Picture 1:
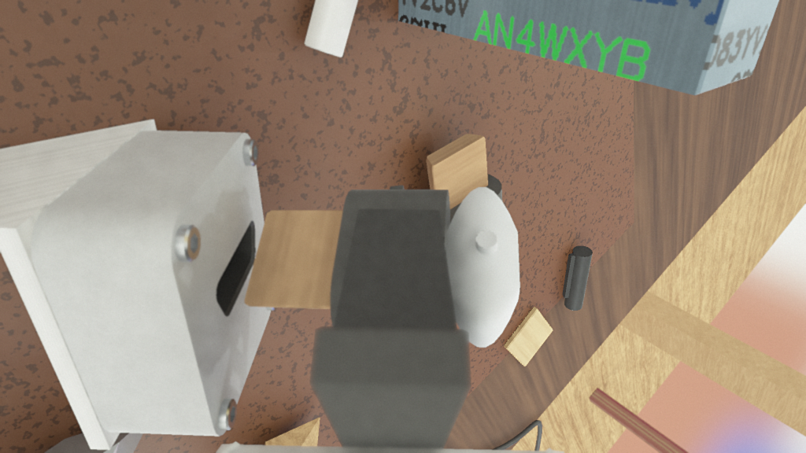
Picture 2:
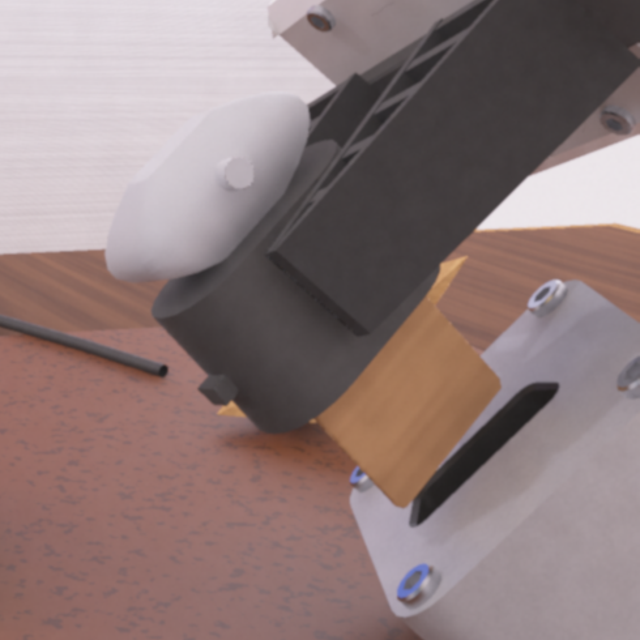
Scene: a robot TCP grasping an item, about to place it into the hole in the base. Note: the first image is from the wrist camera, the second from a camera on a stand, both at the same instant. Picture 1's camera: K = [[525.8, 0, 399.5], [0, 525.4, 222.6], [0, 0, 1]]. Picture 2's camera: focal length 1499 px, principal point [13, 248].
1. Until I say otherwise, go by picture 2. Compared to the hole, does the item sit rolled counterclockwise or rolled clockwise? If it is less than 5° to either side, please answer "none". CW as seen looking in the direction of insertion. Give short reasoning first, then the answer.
Across its tip, its midline runs from [394, 505] to [488, 387]
Matched to the hole, that would run from [379, 495] to [505, 394]
So it's rolled about 27° counterclockwise
=> counterclockwise
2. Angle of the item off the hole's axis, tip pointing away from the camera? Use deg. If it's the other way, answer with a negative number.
5
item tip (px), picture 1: [260, 261]
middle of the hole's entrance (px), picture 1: [239, 268]
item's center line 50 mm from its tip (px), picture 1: [467, 264]
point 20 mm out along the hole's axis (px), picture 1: [322, 271]
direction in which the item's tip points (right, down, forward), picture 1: [-0.99, -0.01, 0.14]
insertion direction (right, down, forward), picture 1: [-1.00, -0.03, 0.02]
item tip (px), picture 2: [441, 445]
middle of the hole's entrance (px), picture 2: [478, 449]
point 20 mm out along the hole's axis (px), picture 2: [381, 360]
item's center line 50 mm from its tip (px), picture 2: [221, 204]
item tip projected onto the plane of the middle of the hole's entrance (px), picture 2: [462, 464]
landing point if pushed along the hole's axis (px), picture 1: [243, 260]
